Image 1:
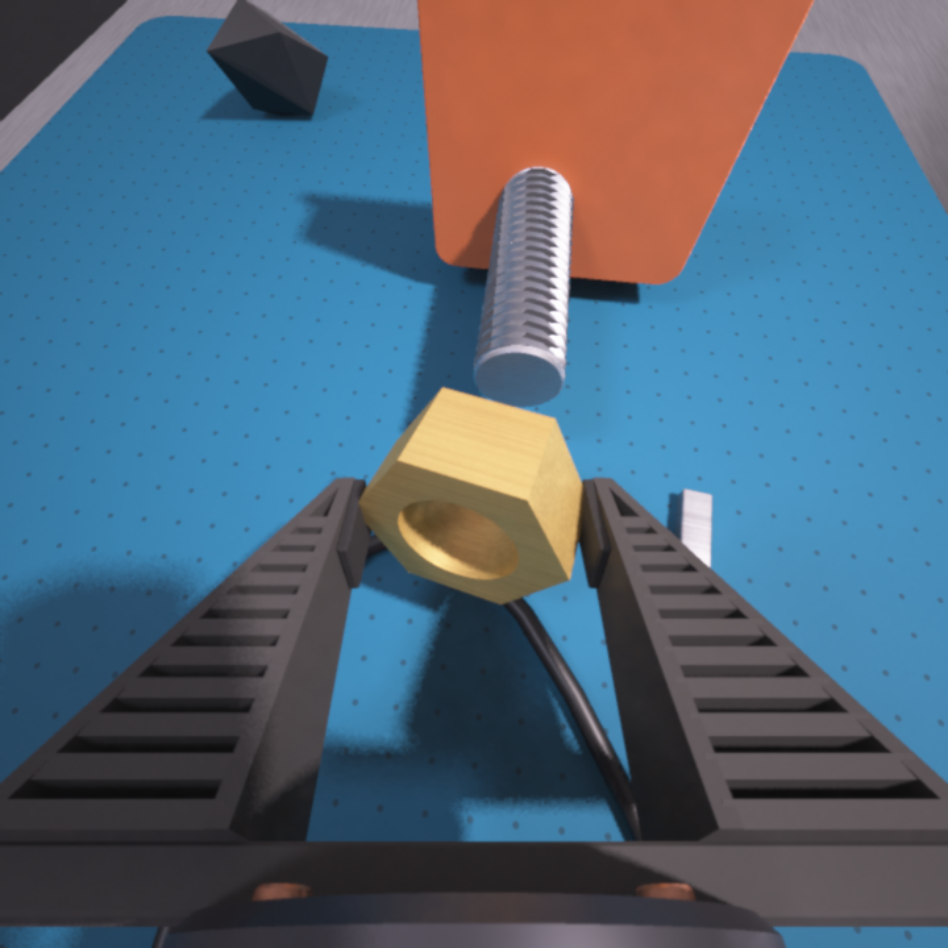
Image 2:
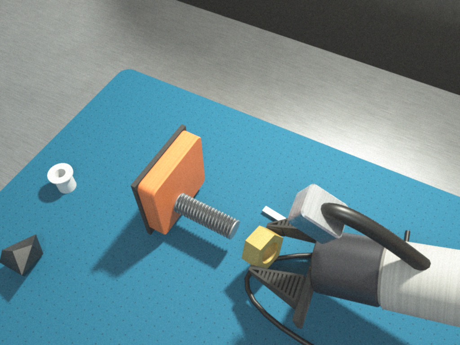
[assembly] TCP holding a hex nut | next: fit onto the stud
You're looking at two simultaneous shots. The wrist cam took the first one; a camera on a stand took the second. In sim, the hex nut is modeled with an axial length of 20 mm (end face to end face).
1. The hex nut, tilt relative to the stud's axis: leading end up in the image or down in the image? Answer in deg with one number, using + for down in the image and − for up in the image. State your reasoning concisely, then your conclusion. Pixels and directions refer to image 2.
Leading end at (255, 243)
20 mm back along its center line: (269, 252)
If it were straight, that would be at (272, 251)
The difference has a component of 1.9 px down in the image
At about 0.98 px/mm, that's 1.9 / 0.98 = 1.9 mm
Its tail end leans asin(1.9 / 20) = 5° that way, so its leading end points up in the image
Answer: -5
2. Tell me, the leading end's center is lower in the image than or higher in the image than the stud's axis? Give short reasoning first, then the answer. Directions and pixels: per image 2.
Leading end at (255, 243), stud at (234, 230)
Gap along the axis ≈ 27.0 mm
Pushed straight on, it lands at (232, 231)
Its miss has a component of 2.5 px down in the image
Scale that way ≈ 0.94 px/mm
Offset = 2.5 / 0.94 = 2.7 mm
Answer: lower
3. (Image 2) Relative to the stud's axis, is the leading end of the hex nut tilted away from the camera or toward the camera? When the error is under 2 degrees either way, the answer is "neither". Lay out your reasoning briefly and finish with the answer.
If it were straight, the hex nut would be seen about 80° from end-on
It's seen about 63° from end-on
Its tail end leans 80 - 63 = 17° toward the camera, so its leading end points away from the camera
Answer: away
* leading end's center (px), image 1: (489, 468)
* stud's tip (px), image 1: (518, 382)
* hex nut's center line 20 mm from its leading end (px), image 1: (457, 541)
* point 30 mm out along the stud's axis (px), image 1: (507, 489)
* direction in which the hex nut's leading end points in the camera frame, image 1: [0.32, -0.71, 0.62]
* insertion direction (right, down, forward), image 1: [0.12, -0.89, 0.45]
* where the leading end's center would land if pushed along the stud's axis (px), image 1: (501, 371)
